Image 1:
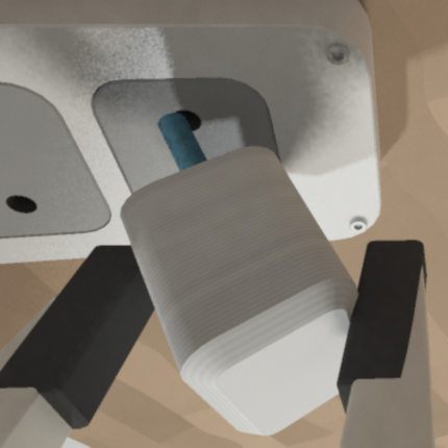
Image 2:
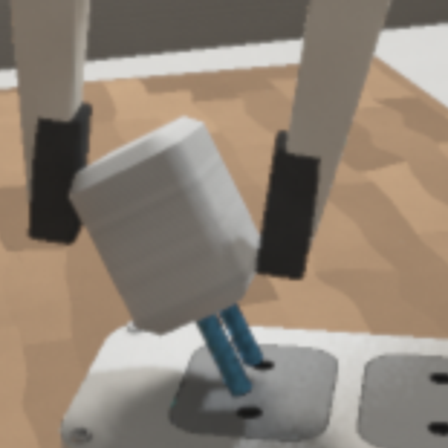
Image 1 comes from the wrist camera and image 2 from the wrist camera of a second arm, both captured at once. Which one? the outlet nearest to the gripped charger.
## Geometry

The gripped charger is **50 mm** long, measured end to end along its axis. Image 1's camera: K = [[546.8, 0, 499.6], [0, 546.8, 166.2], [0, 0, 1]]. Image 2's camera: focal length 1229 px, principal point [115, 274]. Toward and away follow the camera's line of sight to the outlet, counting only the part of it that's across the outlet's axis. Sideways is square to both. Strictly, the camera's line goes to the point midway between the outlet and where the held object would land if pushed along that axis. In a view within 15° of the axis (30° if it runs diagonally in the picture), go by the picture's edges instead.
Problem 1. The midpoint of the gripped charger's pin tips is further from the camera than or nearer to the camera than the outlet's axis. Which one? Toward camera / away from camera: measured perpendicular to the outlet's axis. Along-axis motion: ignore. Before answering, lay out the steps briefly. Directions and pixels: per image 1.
Image 1: tip at [189, 155], outlet at [200, 159]
Image 2: tip at [249, 377], outlet at [256, 387]
Let g be the gap along the axis, d the offset away from image 1's camera, and s the offset to the right in image 1
s ≈ -1.9 mm
In image 1 it looks -0.1 mm out along the axis: 0.67 g + 0.74 d + 0.01 s = -0.1
In image 2 it looks -1.3 mm across the axis (right is positive): 0.59 d - 0.81 s = -1.3
Solving: g = 5.2 mm, d = -4.8 mm
So: Nearer

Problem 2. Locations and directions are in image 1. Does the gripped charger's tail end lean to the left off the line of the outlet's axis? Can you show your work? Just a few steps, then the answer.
Tip at [189, 155]
30 mm back along its center line: [250, 275]
If it were straight, that would be at [139, 283]
The difference has a component of 102.7 px to the right
At about 7.13 px/mm, that's 102.7 / 7.13 = 14.4 mm
Its tail end leans asin(14.4 / 30) = 29° that way, so its tip points to the left
So: No

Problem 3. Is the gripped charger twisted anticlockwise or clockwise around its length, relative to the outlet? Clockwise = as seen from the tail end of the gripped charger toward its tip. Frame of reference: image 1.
Anticlockwise

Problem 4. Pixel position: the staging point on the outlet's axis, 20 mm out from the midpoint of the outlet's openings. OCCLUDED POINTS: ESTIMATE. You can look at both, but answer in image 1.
[173, 232]

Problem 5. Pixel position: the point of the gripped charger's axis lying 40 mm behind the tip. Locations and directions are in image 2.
[155, 190]

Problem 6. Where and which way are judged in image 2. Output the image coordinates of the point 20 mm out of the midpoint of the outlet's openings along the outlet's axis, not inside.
[256, 295]

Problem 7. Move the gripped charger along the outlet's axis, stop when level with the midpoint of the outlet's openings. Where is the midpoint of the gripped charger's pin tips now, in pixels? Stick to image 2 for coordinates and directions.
[249, 400]

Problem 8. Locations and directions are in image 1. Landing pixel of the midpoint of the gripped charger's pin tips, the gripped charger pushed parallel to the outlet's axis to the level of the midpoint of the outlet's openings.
[196, 139]

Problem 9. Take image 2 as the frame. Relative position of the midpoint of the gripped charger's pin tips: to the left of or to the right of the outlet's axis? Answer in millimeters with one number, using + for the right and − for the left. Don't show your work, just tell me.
-1.3

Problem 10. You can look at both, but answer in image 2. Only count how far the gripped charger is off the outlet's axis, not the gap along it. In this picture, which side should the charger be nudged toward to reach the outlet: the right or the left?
It should be nudged toward the right.
